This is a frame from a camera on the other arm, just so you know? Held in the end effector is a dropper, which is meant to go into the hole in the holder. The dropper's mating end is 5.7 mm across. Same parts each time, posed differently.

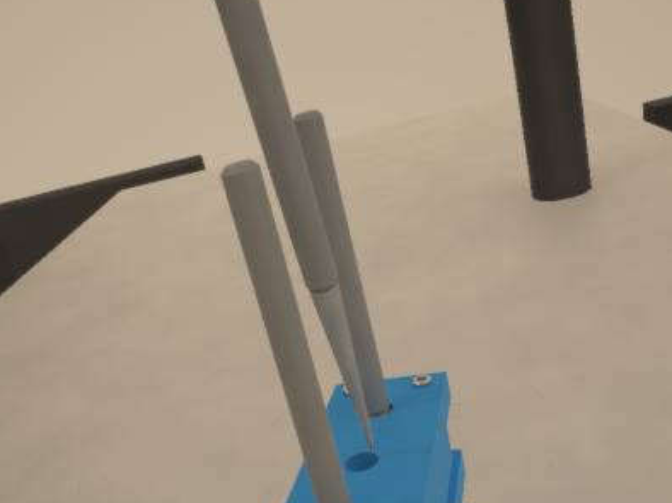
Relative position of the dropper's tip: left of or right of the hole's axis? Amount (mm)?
right, 3.1 mm
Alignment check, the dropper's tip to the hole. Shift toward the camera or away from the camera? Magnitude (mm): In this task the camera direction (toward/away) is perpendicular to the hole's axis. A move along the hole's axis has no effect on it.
toward, 1.2 mm
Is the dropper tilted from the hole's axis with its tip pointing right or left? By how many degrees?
right, 2 degrees
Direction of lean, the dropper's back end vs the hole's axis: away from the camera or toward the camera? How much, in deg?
toward, 11 degrees
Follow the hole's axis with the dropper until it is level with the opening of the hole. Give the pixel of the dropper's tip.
[374, 455]

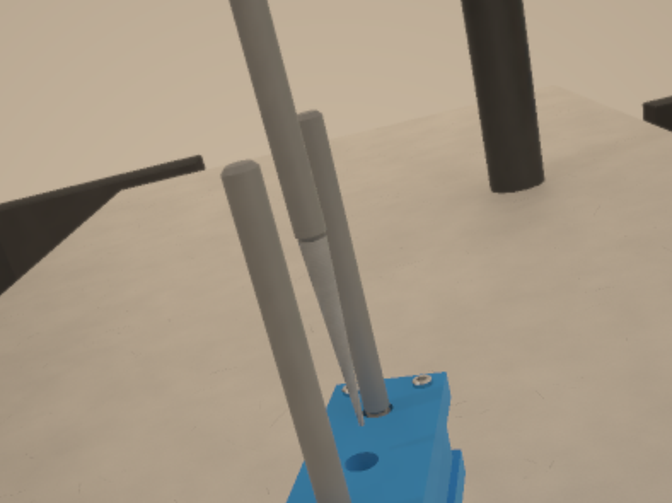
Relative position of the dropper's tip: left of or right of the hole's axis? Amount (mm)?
right, 2.1 mm
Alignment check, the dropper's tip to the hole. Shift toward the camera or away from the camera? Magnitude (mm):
toward, 2.3 mm
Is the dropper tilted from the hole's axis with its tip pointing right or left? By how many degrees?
right, 1 degree
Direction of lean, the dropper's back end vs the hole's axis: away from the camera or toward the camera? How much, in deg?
0 degrees
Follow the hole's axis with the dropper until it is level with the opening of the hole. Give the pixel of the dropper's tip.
[369, 454]

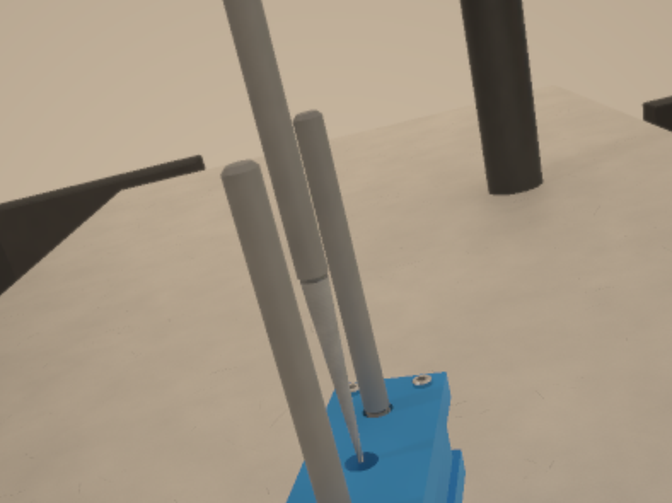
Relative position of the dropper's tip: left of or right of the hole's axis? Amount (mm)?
0.0 mm
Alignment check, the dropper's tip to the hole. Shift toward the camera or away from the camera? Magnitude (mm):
0.0 mm
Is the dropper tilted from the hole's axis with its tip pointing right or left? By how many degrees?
0 degrees
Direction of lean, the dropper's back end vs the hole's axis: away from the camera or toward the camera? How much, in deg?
0 degrees
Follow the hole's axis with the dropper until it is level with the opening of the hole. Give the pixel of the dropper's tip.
[361, 461]

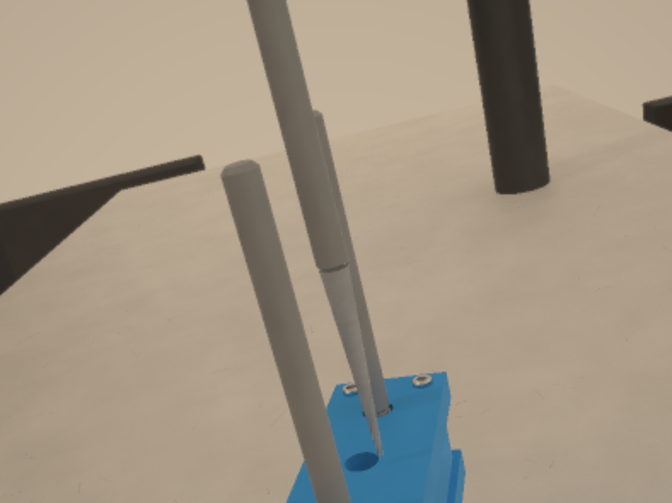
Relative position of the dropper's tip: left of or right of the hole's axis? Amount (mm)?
right, 4.4 mm
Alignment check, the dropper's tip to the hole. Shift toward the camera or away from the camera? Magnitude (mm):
away, 2.8 mm
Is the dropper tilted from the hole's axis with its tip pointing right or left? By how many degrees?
0 degrees
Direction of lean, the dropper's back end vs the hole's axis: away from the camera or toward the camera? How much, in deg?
0 degrees
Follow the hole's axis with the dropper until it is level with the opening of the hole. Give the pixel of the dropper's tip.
[382, 463]

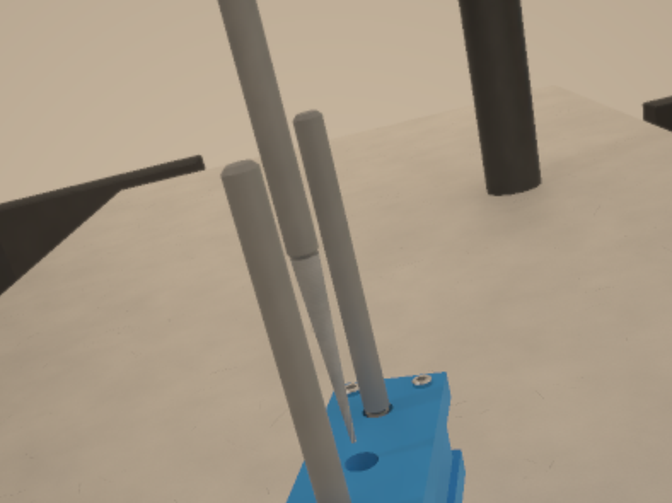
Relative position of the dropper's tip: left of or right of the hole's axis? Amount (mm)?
left, 0.5 mm
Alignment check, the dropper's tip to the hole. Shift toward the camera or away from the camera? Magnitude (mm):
toward, 0.7 mm
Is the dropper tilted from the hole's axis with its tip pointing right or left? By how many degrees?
0 degrees
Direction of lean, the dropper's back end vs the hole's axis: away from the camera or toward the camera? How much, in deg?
0 degrees
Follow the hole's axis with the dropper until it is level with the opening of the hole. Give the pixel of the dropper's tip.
[358, 460]

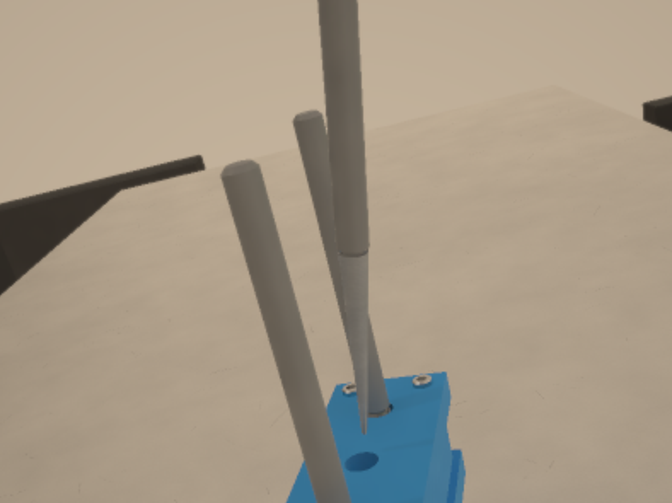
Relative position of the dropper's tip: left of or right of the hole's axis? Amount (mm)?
right, 2.2 mm
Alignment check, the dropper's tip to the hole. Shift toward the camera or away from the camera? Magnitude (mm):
toward, 2.5 mm
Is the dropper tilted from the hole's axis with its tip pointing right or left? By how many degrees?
left, 8 degrees
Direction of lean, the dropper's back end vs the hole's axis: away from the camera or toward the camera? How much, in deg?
toward, 8 degrees
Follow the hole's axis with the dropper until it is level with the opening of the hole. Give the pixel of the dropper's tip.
[369, 453]
